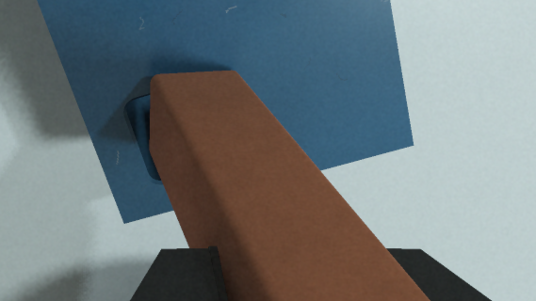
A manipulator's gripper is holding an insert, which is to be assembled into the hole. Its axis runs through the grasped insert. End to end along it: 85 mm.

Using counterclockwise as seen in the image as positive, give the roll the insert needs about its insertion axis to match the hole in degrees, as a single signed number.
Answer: 18

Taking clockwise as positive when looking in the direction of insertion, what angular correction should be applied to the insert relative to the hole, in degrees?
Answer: -18°

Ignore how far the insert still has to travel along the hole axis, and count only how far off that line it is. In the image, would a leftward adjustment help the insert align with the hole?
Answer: Yes

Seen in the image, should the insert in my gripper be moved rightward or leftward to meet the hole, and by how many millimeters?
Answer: Leftward, 2.9 mm

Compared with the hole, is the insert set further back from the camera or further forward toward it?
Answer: Further forward

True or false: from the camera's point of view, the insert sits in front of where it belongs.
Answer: True

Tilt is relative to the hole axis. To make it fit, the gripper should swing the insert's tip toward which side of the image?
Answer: Right

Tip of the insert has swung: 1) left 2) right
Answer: 1

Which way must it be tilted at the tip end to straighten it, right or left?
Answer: right
